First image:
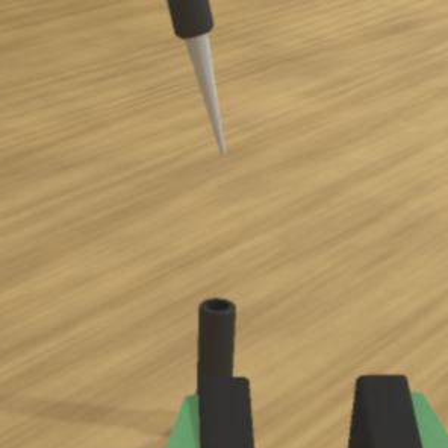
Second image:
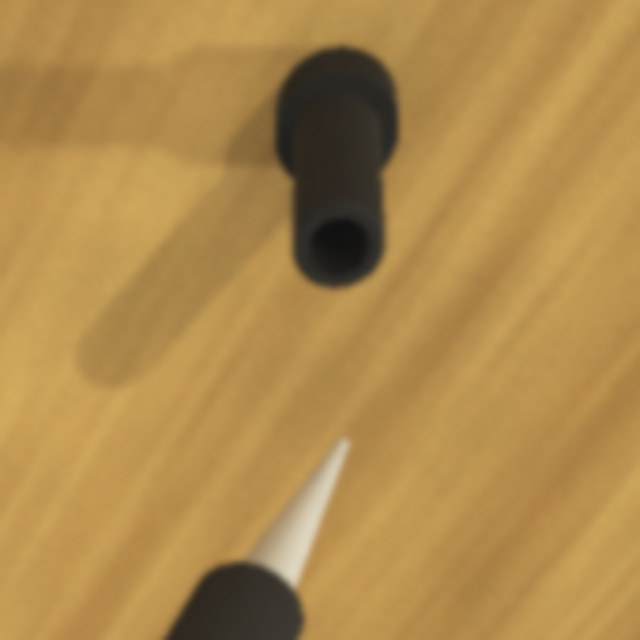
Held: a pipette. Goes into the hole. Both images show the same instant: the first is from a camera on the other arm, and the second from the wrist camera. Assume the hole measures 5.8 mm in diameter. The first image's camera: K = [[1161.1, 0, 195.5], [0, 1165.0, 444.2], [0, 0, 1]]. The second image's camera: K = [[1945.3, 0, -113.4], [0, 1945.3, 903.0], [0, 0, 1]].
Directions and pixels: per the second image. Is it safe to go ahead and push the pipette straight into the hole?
No. Tilt the pipette's rear end 15° to the right and 4° away from the viewer, pivoting on its leading end. Then slide it straight in.
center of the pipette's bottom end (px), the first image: (223, 154)
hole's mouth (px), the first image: (217, 305)
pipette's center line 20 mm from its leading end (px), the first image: (201, 60)
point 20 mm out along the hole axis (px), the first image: (220, 224)
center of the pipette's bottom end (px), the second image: (342, 443)
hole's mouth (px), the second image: (338, 247)
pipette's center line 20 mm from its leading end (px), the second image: (272, 567)
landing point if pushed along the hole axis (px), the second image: (338, 247)
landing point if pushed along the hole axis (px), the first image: (217, 305)
